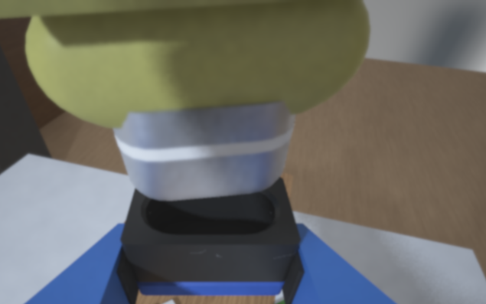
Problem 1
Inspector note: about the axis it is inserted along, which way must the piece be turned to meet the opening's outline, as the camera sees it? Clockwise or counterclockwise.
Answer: clockwise

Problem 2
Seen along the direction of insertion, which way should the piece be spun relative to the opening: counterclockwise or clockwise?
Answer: It should be spun clockwise.

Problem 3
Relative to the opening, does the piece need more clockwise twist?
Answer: Yes.

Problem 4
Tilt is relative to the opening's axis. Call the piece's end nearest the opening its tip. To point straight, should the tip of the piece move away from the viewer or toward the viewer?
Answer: toward

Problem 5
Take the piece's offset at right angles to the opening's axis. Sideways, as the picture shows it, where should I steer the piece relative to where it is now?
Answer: Further right

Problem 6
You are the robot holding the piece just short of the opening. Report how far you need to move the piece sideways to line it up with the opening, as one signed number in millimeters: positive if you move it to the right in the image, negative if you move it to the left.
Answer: +0.7 mm

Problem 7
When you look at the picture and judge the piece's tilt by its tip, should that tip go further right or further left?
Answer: The tip should go further left.

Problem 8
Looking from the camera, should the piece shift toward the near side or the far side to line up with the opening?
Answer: Far side

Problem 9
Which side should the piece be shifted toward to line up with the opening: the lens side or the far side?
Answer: the far side
